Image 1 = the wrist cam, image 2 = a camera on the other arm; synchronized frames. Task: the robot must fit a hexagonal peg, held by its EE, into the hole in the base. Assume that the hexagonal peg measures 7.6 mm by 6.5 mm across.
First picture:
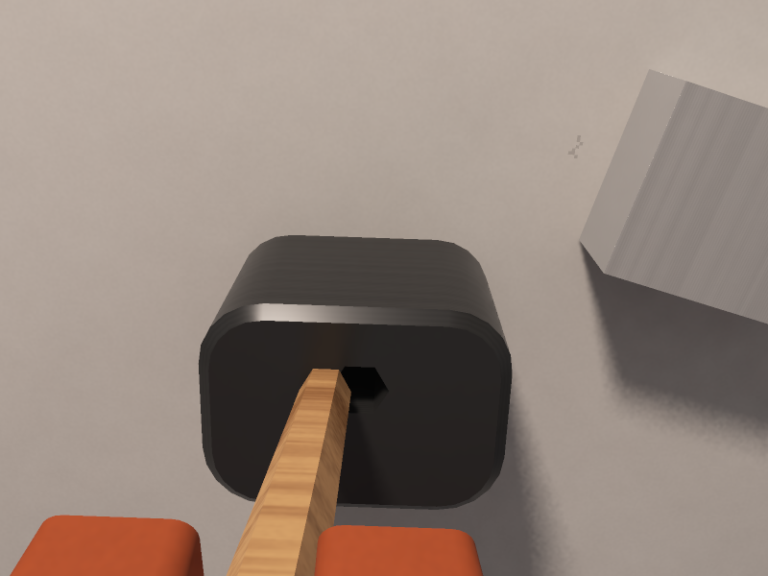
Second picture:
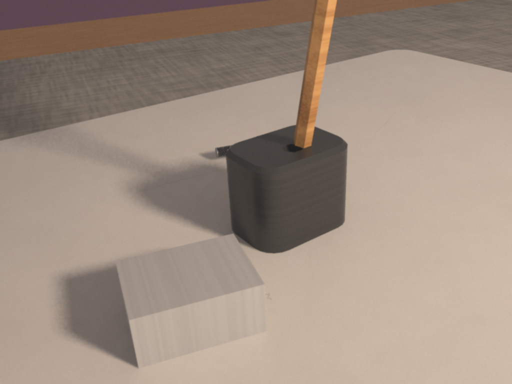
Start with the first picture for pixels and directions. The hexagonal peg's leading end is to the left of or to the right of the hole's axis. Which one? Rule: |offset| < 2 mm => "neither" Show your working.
Tip at (325, 391), hole at (359, 390)
Gap along the axis ≈ 0.9 mm
Pushed straight in, it lands at (325, 388)
Its miss has a component of 33.5 px to the left
Scale that way ≈ 6.81 px/mm
Offset = 33.5 / 6.81 = 4.9 mm
Answer: Left
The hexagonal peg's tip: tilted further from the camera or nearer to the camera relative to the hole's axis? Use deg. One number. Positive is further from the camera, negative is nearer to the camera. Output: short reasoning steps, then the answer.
If it were straight, the hexagonal peg would be seen about 27° from end-on
It's seen about 14° from end-on
Its rear end leans 27 - 14 = 13° nearer to the camera, so its tip points further from the camera
Answer: 13
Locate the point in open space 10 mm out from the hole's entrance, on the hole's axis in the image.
(356, 424)
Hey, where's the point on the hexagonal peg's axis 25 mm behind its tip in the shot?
(311, 442)
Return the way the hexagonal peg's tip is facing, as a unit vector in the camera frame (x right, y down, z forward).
[-0.01, -0.12, 0.99]
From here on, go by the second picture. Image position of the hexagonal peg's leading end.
(302, 142)
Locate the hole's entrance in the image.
(292, 148)
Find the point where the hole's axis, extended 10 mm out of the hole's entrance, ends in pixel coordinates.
(292, 124)
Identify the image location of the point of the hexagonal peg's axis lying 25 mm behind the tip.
(311, 86)
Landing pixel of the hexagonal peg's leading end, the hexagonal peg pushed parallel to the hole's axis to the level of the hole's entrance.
(302, 144)
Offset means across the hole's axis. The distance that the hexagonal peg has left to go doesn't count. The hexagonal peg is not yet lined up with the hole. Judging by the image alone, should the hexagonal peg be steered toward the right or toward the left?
Toward the left
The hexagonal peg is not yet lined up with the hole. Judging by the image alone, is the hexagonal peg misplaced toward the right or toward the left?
Toward the right
